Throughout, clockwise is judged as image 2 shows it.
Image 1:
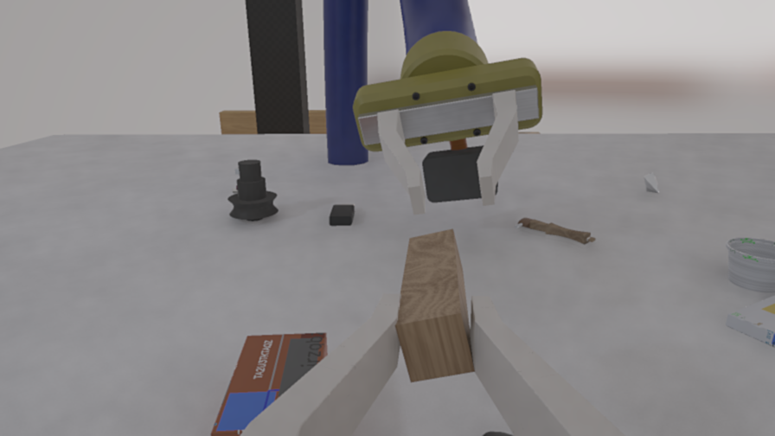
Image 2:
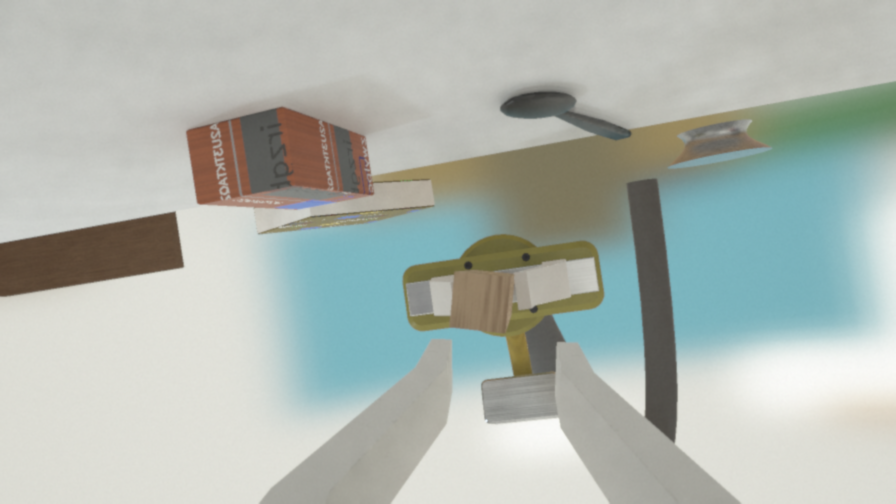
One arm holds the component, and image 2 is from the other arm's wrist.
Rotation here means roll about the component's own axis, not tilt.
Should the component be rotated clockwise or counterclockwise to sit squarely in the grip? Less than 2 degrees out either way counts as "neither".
Counterclockwise

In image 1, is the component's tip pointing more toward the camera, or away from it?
Away

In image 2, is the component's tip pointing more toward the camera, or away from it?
Toward
